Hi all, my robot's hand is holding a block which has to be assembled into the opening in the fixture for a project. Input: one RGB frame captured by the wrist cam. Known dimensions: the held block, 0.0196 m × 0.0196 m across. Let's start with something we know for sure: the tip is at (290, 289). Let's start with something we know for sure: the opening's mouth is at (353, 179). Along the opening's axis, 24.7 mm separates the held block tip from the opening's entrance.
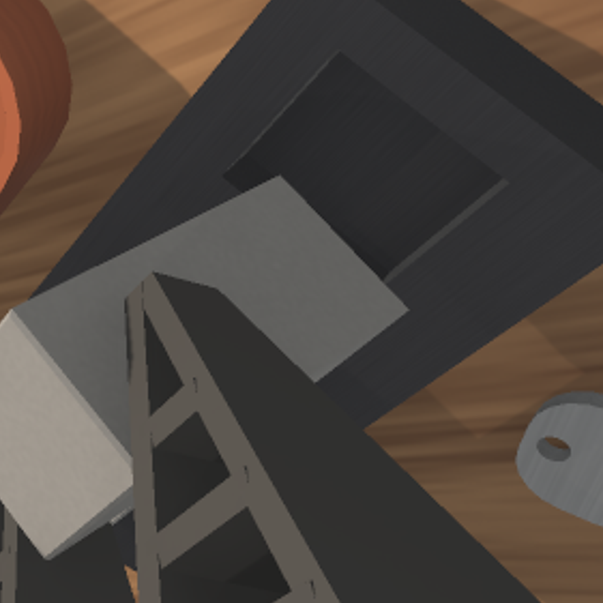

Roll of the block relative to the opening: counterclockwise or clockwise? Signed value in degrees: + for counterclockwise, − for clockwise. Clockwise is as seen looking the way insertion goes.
0.0
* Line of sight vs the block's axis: 38.7 deg

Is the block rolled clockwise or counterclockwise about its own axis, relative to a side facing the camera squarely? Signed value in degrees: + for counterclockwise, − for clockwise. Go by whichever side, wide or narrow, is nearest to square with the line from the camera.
9.5

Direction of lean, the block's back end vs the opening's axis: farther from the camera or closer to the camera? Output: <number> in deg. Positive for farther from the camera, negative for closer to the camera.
-1.0

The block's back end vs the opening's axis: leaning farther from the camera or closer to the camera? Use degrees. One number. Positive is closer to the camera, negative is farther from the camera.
1.0
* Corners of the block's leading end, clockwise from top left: (283, 179), (405, 307), (296, 392), (191, 273)
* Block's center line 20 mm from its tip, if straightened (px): (208, 379)
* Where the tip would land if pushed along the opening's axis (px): (374, 195)

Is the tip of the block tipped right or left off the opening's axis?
Right

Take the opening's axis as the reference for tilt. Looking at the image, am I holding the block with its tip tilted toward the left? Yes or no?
No
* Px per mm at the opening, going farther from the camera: 7.0
